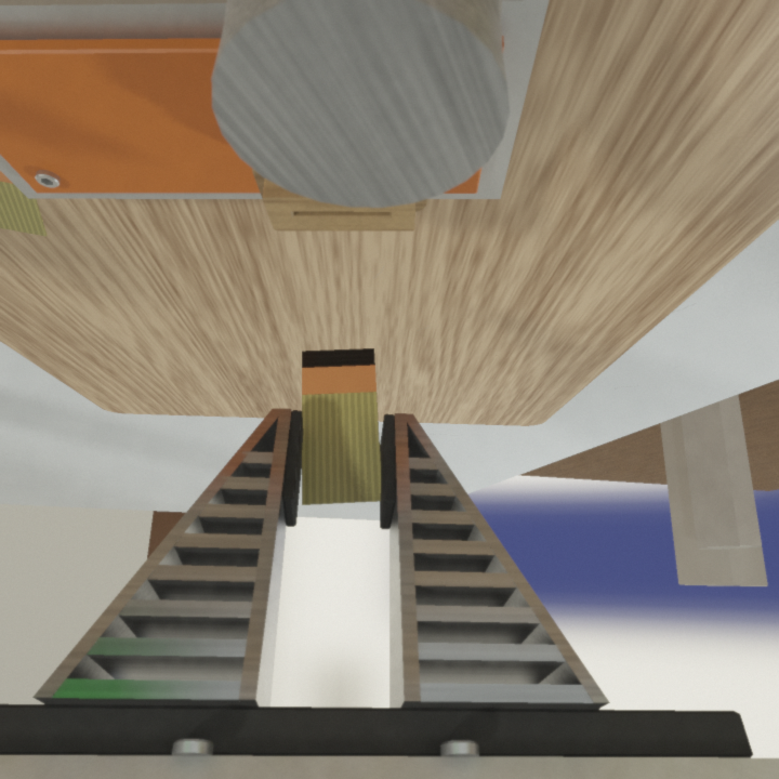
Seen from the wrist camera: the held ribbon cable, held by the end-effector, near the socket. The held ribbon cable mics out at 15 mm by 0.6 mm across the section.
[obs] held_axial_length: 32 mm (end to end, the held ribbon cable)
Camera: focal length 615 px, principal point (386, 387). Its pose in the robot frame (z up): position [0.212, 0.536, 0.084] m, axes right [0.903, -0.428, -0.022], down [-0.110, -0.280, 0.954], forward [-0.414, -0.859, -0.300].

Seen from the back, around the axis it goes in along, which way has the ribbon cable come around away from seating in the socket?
Clockwise

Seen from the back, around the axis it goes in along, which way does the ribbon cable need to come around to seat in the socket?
Counterclockwise

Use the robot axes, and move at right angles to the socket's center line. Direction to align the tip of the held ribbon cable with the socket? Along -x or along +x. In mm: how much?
+x, 16 mm

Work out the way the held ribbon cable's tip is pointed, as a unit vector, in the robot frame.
[-0.13, -0.09, -0.99]

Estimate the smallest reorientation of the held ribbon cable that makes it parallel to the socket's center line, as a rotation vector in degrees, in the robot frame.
[5, -7, 0]

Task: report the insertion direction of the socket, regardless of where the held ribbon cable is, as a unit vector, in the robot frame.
[0.00, 0.00, -1.00]

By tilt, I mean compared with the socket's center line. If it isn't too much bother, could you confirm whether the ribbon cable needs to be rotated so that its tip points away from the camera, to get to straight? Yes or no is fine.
No

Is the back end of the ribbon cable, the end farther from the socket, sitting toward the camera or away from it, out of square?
Toward the camera

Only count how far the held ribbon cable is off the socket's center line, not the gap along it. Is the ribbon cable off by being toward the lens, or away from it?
Away from the lens, 33 mm.

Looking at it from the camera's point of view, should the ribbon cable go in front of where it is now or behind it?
front
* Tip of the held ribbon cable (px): (338, 350)
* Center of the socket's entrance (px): (341, 215)
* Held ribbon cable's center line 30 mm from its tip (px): (342, 490)
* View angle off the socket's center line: 57°
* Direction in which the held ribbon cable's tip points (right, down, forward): [-0.06, -0.90, 0.43]
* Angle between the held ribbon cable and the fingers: 12°
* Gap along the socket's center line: 11 mm
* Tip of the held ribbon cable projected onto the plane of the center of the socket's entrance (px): (340, 303)
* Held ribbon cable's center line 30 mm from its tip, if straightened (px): (331, 494)
